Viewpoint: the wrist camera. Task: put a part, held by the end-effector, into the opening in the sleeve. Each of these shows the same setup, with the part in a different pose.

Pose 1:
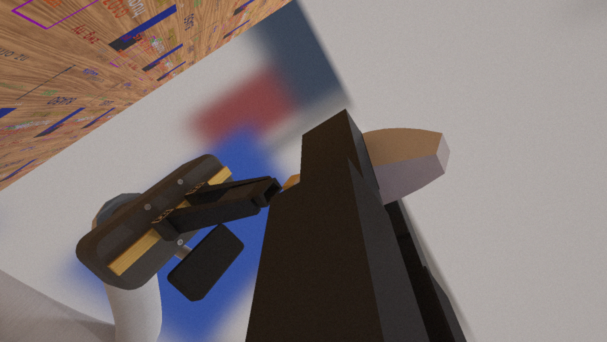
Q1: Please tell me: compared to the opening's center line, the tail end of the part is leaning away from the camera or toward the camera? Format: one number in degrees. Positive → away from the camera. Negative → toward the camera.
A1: -3.8
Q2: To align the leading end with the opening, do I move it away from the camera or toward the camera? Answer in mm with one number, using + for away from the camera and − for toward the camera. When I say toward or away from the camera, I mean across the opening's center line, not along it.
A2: -5.2
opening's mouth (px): (271, 191)
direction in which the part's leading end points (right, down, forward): [-0.70, 0.17, 0.70]

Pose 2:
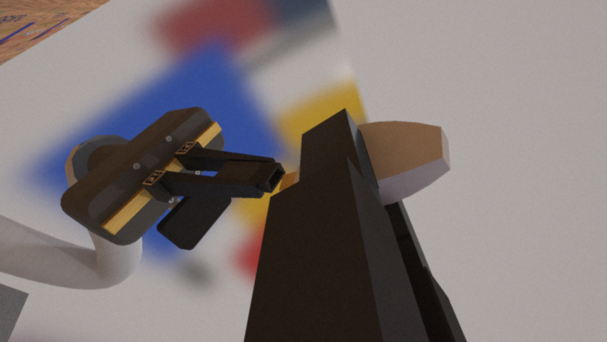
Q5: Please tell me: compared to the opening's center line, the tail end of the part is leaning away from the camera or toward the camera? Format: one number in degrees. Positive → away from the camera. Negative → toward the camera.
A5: -6.0
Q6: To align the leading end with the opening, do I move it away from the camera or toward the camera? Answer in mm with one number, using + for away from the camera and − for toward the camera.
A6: 2.6
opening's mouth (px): (275, 177)
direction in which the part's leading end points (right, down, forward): [-0.75, 0.19, 0.64]

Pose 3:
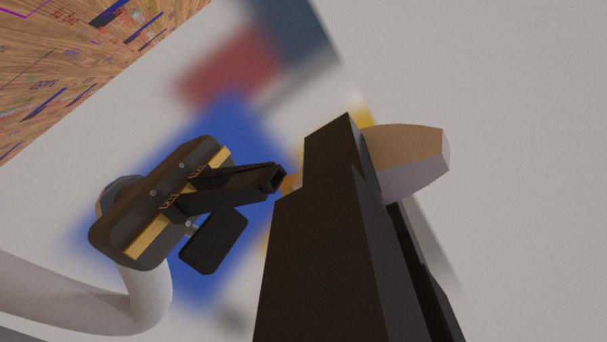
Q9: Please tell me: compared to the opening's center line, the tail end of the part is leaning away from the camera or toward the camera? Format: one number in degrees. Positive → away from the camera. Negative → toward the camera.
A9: 0.4
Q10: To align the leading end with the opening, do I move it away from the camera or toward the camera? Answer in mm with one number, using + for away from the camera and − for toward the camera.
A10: 5.4
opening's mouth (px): (277, 178)
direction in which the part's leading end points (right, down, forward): [-0.75, 0.19, 0.64]
